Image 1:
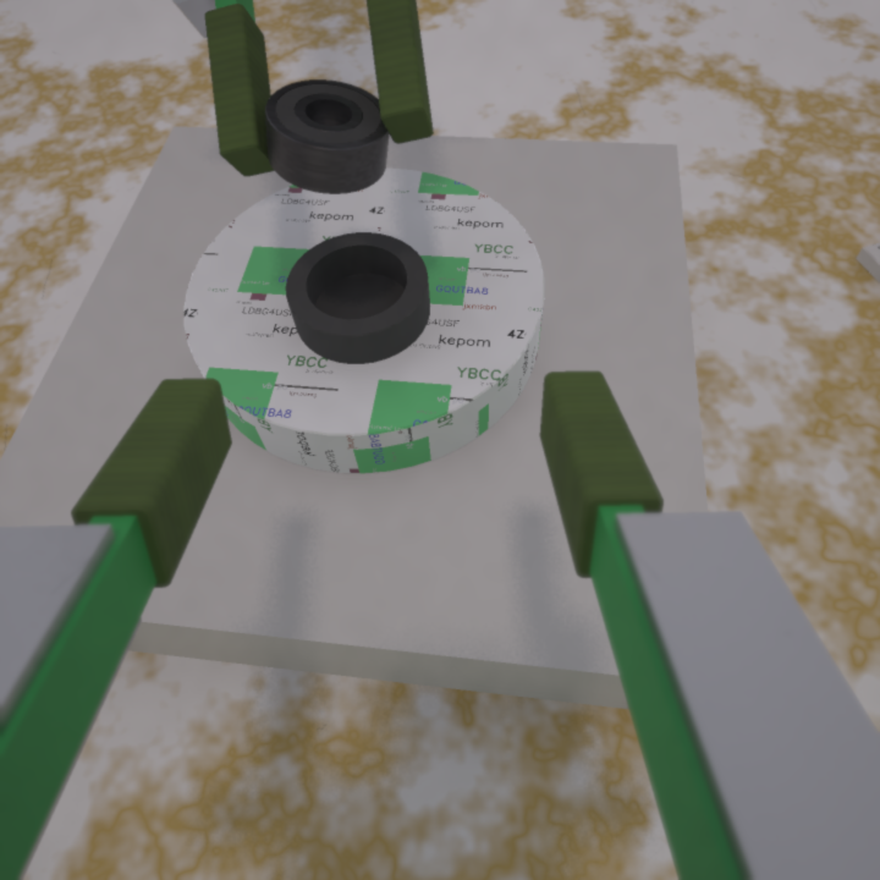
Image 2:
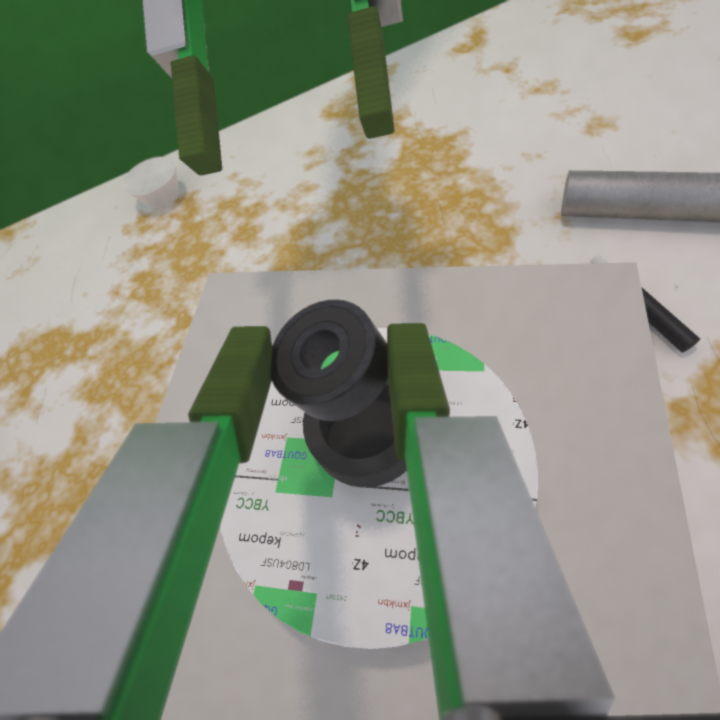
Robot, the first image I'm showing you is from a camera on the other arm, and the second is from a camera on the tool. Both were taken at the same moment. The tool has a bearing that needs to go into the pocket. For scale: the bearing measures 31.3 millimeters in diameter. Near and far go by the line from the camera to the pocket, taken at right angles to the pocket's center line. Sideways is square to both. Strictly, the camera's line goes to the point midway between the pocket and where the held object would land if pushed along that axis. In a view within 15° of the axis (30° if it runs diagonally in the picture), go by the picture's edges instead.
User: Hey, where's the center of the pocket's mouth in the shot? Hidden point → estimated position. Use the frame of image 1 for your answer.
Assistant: [356, 280]
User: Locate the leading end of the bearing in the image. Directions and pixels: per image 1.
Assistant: [328, 157]
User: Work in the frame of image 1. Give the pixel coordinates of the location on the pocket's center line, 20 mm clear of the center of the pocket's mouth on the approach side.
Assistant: [346, 231]
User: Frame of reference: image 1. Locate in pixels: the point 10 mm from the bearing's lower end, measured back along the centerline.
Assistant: [328, 122]
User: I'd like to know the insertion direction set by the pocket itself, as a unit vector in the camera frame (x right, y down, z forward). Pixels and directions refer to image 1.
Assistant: [0.04, 0.53, 0.85]
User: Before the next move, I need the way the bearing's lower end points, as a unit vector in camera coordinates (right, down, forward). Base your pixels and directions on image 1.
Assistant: [-0.15, 0.57, 0.81]
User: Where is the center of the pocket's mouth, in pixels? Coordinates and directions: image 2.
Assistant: [361, 416]
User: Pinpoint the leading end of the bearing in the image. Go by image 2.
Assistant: [339, 368]
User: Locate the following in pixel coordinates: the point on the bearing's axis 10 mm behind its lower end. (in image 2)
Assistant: [323, 353]
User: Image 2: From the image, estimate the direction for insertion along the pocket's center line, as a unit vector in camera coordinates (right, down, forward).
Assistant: [0.18, 0.48, 0.86]
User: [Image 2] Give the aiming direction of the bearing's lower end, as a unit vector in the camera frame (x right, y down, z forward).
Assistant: [0.36, 0.41, 0.84]
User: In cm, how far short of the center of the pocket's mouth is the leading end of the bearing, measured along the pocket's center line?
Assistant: 4.25 cm
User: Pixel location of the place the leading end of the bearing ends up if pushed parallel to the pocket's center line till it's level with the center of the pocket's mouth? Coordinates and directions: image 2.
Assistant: [365, 424]
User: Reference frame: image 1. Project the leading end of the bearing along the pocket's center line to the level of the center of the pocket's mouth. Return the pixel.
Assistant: [352, 273]
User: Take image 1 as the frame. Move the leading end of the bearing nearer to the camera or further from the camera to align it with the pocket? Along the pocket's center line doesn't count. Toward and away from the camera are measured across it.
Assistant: Nearer
